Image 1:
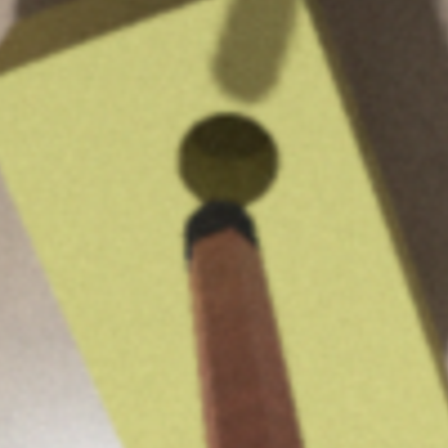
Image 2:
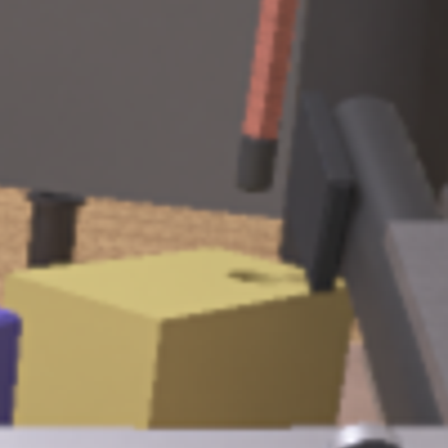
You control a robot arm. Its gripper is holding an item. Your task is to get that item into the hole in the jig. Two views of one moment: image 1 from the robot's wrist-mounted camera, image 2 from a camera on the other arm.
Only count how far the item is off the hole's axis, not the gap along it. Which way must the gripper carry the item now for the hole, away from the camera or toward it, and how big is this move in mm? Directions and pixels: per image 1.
Toward the camera, 3.2 mm.
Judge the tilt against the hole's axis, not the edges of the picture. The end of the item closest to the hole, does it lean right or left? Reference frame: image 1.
It leans left.
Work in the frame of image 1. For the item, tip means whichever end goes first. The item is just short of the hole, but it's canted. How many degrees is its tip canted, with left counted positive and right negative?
+4°
